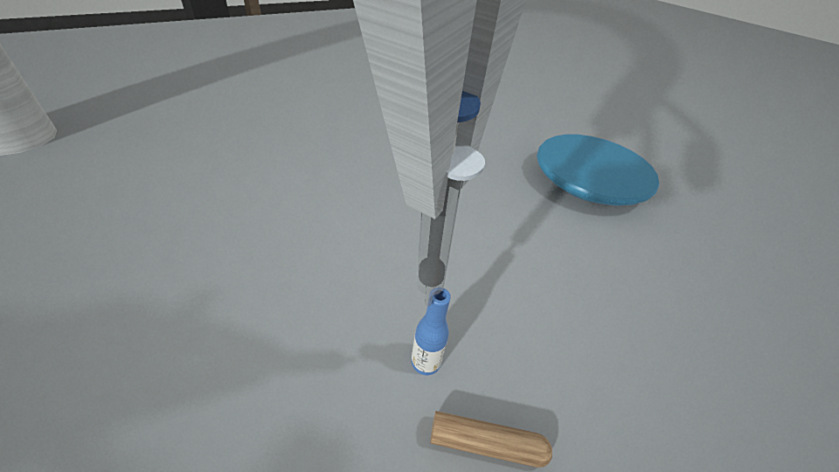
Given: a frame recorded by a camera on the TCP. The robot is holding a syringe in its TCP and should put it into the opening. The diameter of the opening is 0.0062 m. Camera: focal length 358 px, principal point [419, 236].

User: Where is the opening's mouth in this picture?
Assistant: [440, 295]
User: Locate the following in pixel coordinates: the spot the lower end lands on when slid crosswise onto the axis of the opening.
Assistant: [440, 294]
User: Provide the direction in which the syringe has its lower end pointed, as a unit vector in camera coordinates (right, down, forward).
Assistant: [-0.04, 0.64, 0.77]
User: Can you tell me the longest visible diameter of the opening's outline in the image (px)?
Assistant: 13 px
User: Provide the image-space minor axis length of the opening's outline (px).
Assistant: 10 px
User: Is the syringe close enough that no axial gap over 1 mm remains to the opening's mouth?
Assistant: Yes
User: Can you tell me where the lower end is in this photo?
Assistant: [428, 303]
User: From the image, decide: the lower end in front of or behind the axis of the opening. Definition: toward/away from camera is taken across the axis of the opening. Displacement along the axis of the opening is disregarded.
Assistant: In front
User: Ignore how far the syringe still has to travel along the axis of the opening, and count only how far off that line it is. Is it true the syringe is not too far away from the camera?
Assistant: Yes
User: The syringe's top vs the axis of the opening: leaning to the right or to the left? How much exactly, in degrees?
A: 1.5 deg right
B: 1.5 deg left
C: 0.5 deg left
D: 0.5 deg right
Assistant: B
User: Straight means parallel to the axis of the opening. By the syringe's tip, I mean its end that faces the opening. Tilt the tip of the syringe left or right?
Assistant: Left
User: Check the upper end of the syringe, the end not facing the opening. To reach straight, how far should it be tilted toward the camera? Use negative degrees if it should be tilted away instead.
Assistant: -7.1°
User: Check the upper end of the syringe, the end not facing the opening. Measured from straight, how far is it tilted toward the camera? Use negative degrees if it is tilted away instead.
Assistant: 7.1°
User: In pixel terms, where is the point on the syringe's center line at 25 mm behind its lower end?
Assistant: [431, 273]
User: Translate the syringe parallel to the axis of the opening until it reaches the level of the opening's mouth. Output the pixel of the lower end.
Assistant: [427, 303]
